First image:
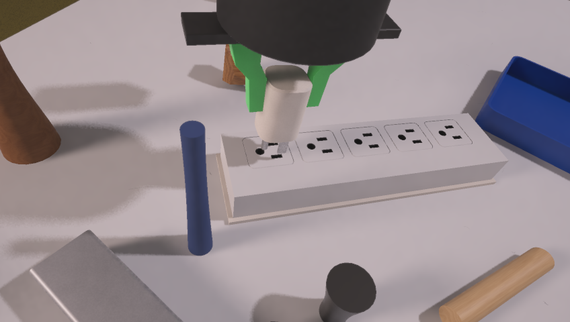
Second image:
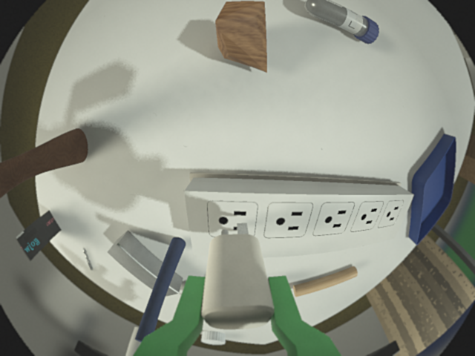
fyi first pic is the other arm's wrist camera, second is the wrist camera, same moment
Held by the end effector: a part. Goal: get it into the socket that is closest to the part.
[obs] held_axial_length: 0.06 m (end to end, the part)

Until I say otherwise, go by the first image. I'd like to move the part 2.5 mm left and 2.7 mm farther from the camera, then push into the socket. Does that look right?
No. Swing the part's back end 2° left, pivoting on its tip. Then make that move, and slide it straight in.

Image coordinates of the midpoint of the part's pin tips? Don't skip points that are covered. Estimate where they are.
(271, 147)

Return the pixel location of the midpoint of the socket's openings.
(267, 150)

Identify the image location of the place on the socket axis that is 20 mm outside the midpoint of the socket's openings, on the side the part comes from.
(270, 131)

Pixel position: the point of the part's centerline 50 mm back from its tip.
(284, 91)

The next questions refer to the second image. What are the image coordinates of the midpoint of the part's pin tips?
(233, 231)

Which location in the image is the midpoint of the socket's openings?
(232, 221)

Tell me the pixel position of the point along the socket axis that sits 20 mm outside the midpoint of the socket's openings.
(231, 240)

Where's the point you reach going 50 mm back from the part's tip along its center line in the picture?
(237, 300)

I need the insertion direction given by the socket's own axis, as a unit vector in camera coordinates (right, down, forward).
[0.00, -0.38, 0.92]

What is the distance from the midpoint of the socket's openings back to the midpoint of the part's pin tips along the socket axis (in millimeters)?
7.2 mm

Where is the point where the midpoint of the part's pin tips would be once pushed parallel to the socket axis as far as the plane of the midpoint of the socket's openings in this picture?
(234, 225)

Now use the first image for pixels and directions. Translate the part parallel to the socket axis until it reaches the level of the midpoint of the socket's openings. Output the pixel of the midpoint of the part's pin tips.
(270, 153)

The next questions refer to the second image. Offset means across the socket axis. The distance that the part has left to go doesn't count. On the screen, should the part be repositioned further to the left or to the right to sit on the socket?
It should be repositioned further to the left.
